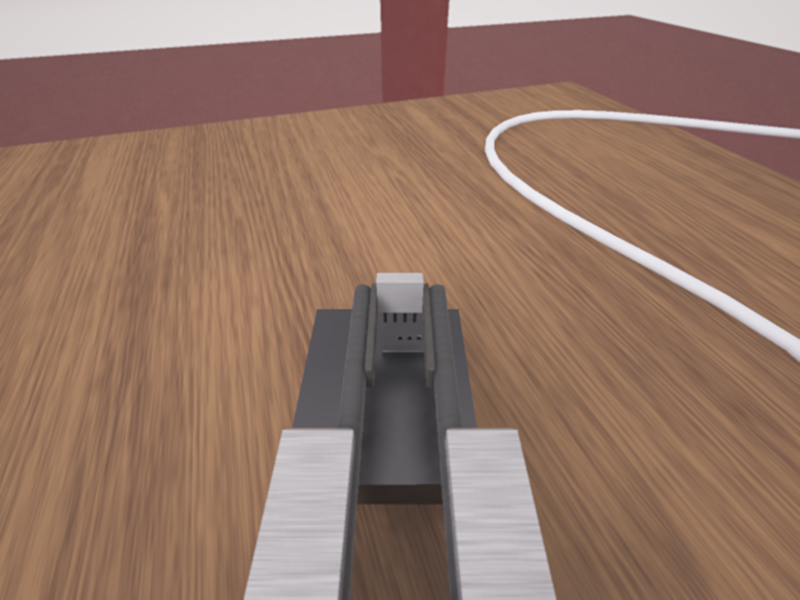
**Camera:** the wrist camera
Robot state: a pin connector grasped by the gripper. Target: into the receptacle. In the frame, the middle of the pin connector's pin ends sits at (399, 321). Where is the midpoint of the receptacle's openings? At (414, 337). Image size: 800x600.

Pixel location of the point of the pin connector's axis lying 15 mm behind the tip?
(400, 291)
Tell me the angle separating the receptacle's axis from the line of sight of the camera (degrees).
41.4°
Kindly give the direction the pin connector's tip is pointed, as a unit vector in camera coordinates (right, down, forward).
[0.00, 0.71, 0.71]
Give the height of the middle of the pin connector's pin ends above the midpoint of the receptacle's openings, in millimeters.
8 mm
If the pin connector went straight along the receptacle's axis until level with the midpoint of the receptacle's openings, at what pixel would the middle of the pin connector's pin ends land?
(399, 336)
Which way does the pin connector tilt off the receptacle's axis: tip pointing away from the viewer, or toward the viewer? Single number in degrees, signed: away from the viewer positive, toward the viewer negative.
1.6
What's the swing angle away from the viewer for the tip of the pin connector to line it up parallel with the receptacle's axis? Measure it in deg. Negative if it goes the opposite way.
-1.6
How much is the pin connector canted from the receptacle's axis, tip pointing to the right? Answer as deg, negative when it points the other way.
-0.1
